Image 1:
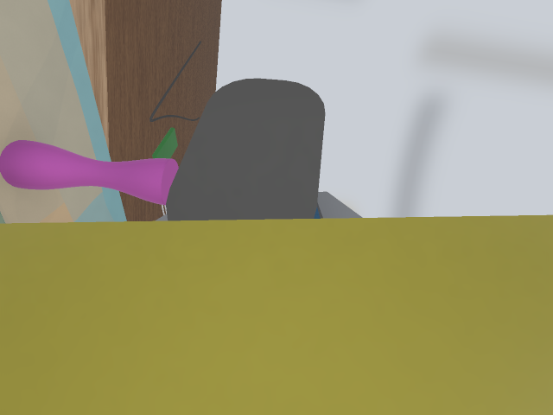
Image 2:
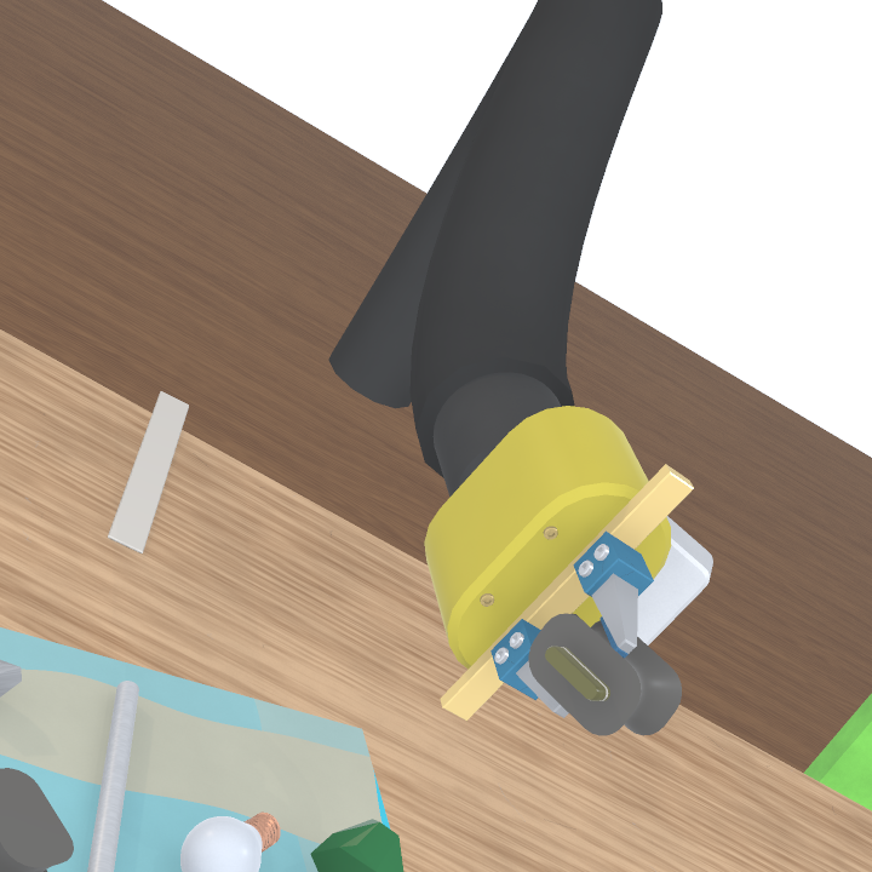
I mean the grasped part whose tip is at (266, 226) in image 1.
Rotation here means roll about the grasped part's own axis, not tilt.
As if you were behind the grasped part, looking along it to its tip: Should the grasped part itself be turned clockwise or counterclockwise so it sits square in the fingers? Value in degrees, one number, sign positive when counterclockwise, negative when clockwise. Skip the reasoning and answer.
+9
